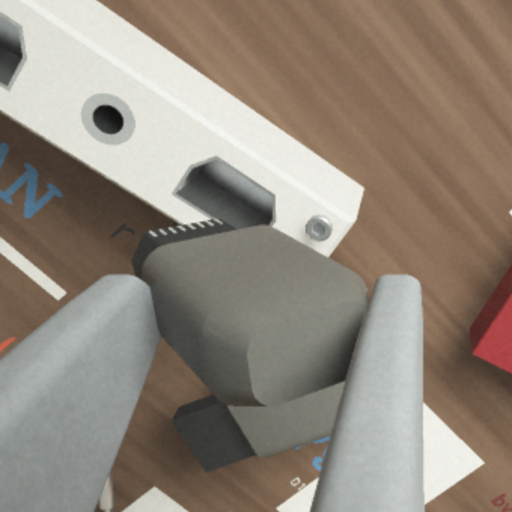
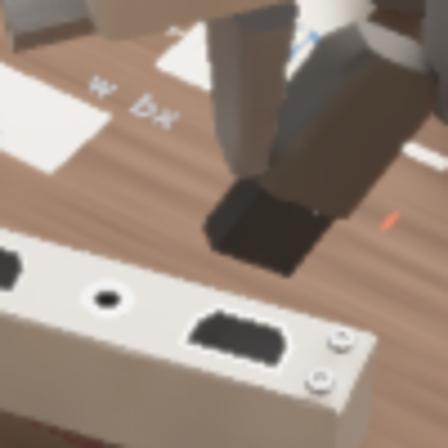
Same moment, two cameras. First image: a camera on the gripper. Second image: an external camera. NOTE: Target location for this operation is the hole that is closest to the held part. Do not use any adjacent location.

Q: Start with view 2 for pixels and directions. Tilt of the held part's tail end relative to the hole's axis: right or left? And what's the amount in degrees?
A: Right, 32°

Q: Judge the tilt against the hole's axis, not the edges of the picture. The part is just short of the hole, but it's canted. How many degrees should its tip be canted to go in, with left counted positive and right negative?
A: -32°

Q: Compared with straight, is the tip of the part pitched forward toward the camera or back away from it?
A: The tip is pitched forward toward the camera.

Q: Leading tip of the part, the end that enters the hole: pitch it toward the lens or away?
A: Away

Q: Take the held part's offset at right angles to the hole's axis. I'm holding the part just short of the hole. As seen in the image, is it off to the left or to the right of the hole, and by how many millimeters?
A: To the left, 0.8 mm

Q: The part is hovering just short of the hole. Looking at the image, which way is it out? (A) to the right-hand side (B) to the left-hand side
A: B

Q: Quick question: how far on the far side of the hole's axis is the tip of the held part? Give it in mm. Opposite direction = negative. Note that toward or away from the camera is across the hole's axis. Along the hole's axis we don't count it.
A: -2.7

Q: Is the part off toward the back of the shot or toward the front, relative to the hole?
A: Toward the front

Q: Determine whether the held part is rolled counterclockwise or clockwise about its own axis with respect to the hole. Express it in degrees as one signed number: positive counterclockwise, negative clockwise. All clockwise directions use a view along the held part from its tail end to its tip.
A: 38

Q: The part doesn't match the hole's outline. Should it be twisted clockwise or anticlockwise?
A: clockwise
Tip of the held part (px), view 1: (187, 253)
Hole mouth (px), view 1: (230, 198)
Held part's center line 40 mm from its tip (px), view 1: (284, 329)
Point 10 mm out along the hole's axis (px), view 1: (218, 213)
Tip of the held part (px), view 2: (241, 247)
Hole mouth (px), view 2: (240, 337)
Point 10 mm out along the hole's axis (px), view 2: (242, 299)
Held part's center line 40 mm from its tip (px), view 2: (368, 85)
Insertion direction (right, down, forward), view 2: [-0.01, 0.73, 0.69]
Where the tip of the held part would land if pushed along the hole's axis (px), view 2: (235, 346)
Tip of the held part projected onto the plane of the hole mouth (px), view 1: (224, 209)
